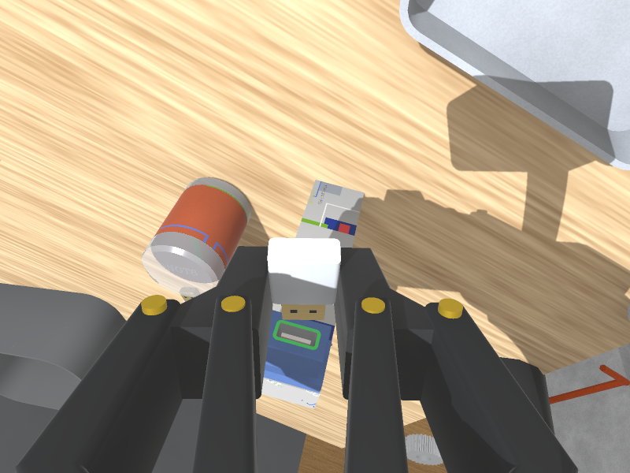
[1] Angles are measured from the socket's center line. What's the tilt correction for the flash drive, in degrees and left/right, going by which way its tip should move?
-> 6° left
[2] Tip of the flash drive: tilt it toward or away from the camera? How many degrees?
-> Toward, 6°
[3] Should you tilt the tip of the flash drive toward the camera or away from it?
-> toward
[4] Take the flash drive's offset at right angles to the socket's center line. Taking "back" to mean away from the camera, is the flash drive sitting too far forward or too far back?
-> too far forward
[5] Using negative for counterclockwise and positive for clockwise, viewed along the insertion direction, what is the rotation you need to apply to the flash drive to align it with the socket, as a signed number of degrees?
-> +13°
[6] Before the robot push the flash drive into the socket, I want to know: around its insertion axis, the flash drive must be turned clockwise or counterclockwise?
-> Clockwise
